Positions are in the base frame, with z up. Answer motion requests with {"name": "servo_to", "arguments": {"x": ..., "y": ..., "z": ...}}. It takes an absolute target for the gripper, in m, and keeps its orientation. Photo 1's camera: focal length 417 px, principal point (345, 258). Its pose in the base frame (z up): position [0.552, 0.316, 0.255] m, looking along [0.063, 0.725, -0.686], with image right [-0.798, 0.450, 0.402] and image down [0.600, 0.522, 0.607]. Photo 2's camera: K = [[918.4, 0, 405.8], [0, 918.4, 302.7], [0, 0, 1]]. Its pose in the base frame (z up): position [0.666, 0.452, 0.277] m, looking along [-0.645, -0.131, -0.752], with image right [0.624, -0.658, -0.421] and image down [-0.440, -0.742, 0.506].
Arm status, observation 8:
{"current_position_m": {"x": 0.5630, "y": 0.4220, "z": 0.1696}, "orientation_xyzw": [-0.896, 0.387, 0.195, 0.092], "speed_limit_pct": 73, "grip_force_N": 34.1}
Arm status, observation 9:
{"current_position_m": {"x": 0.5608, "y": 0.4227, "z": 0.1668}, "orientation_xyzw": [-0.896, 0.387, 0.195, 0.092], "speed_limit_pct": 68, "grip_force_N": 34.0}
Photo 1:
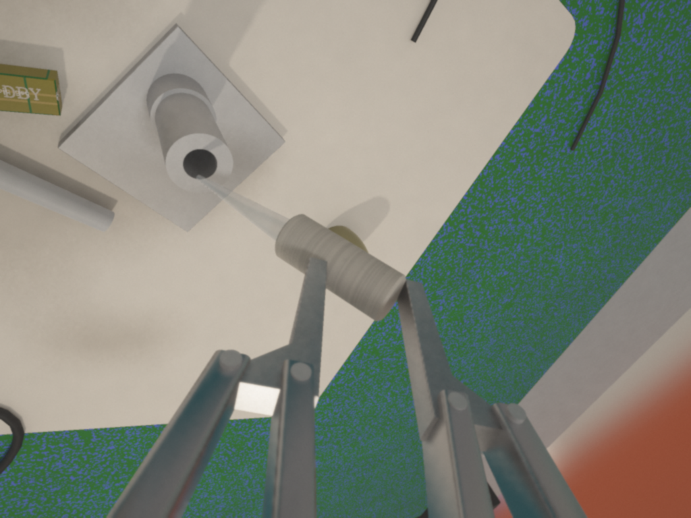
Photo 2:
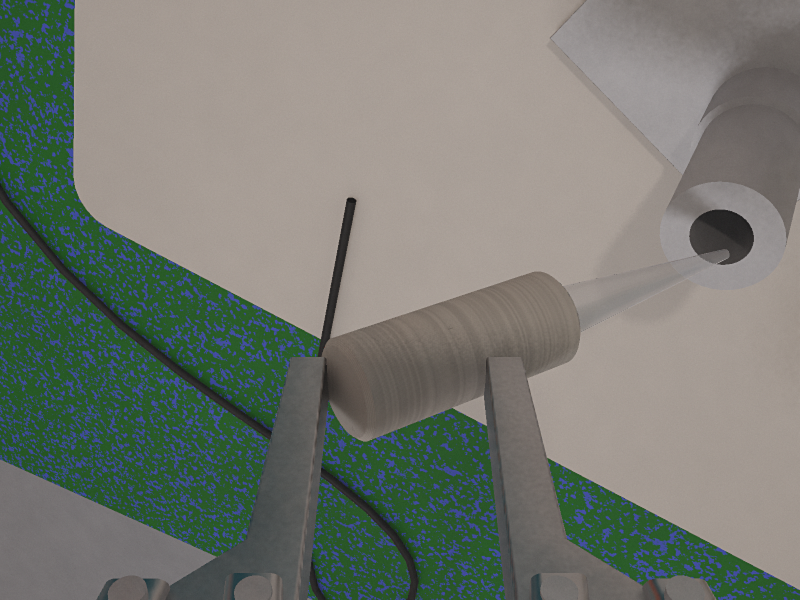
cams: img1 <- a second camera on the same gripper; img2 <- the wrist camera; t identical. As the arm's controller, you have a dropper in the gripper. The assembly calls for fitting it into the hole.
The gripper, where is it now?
{"x": 0.5608, "y": 0.4227, "z": 0.1668}
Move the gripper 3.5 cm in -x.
{"name": "servo_to", "arguments": {"x": 0.5258, "y": 0.4227, "z": 0.1668}}
